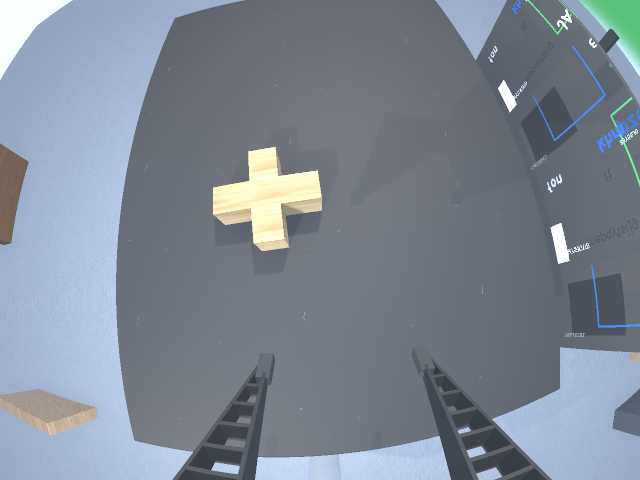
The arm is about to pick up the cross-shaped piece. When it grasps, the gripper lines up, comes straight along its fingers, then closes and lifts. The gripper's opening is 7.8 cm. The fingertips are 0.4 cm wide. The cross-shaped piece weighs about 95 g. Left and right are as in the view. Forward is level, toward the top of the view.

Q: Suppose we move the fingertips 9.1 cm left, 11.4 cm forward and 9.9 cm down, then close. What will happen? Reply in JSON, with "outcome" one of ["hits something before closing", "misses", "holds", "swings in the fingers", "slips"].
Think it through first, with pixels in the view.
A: Open fingertips: (207, 218) and (282, 215)
Their height above the table: 1.0 cm
Way in: a finger hits the cross-shaped piece at (283, 228).
Answer: {"outcome": "hits something before closing"}

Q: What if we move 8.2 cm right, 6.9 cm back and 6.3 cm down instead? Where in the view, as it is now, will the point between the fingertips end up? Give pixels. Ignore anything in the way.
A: (436, 414)

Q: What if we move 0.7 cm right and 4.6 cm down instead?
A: (350, 345)

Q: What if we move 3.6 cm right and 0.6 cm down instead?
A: (404, 351)

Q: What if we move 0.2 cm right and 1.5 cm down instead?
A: (346, 352)

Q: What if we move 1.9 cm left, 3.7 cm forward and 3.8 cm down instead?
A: (312, 294)

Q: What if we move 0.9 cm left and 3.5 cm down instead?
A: (327, 347)

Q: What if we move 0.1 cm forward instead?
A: (344, 354)

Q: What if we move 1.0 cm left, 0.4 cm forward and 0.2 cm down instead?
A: (326, 348)
